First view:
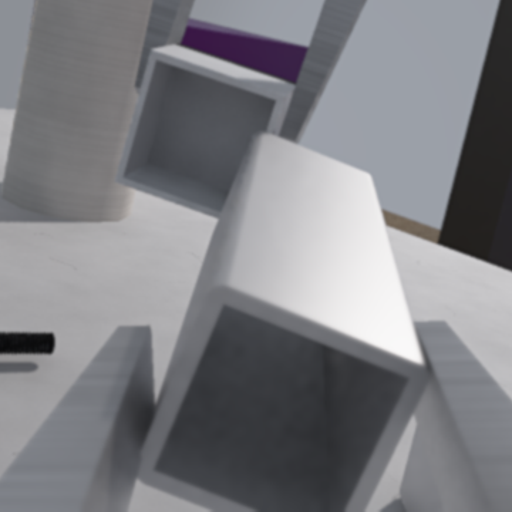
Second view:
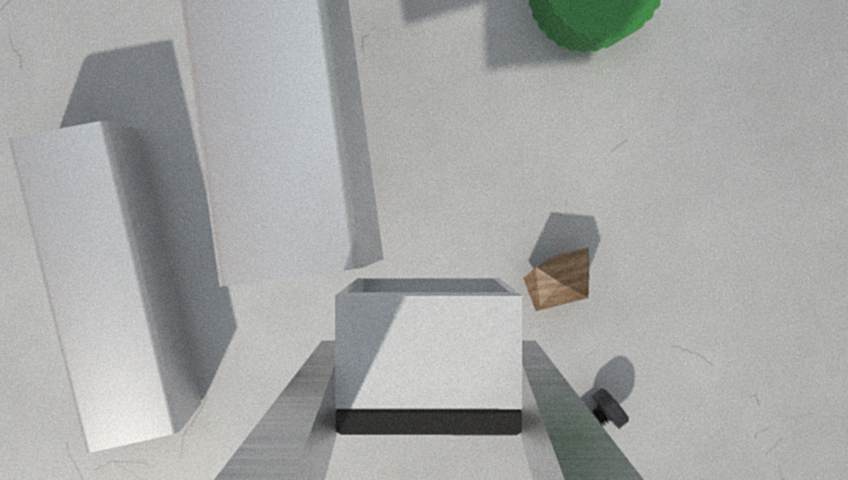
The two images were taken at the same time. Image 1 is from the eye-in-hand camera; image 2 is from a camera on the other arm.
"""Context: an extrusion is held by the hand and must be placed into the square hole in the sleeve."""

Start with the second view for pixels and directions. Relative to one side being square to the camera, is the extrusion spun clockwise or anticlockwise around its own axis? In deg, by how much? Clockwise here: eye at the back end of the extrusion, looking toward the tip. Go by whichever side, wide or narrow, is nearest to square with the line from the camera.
clockwise, 16 degrees
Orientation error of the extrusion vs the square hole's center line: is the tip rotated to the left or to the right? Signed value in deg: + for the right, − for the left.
8
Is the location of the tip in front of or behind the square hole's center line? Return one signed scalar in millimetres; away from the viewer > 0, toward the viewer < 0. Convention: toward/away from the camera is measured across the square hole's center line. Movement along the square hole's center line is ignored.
11
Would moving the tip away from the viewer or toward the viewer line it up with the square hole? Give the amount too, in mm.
toward, 11 mm
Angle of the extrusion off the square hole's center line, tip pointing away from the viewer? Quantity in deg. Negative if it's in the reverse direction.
-1
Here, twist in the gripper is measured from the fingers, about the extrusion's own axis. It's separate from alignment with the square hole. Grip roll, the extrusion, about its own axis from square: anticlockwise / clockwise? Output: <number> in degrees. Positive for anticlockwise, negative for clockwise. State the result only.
-23
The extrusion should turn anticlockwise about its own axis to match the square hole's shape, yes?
yes
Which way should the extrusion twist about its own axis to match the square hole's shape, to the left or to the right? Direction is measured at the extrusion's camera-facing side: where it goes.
right
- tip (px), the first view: [291, 209]
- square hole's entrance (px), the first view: [197, 139]
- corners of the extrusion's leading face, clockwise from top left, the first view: [256, 127], [375, 176], [325, 288], [208, 241]
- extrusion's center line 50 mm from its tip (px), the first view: [286, 285]
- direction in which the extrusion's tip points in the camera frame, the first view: [0.05, -0.22, 0.97]
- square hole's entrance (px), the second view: [428, 284]
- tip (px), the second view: [308, 271]
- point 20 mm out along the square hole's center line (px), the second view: [428, 189]
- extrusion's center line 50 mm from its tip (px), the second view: [277, 47]
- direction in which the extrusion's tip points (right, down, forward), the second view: [0.13, 0.99, 0.01]
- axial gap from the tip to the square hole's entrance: 2 mm
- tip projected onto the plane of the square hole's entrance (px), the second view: [308, 281]
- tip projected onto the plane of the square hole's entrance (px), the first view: [292, 207]
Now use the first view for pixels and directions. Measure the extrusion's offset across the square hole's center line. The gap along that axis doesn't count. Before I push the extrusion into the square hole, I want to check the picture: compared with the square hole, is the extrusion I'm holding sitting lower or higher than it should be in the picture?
lower
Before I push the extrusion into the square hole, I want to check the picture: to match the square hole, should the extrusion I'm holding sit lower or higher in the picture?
higher
